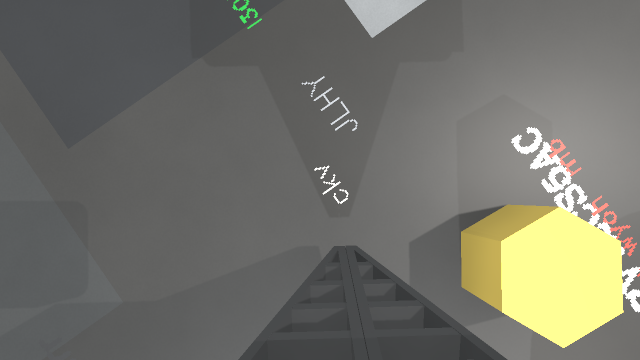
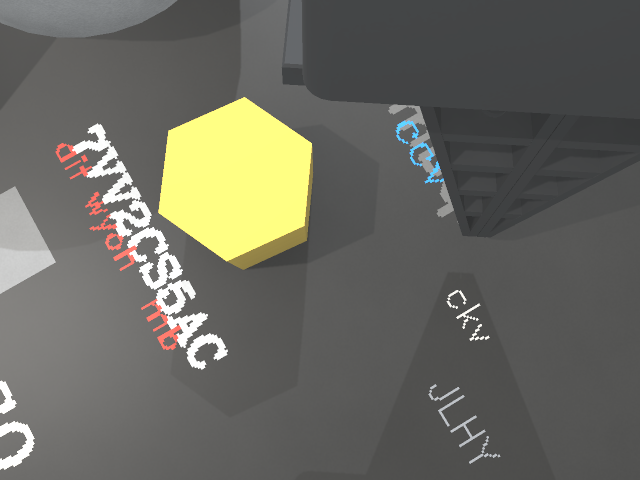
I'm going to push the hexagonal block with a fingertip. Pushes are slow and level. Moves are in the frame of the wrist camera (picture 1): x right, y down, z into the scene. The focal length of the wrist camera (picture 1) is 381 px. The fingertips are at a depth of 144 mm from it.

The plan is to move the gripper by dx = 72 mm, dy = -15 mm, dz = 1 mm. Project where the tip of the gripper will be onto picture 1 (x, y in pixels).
(533, 222)

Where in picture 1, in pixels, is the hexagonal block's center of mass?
(531, 267)

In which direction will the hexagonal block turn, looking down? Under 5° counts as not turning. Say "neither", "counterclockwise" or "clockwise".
clockwise

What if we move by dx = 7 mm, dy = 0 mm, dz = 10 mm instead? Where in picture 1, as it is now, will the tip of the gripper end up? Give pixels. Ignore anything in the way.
(360, 257)
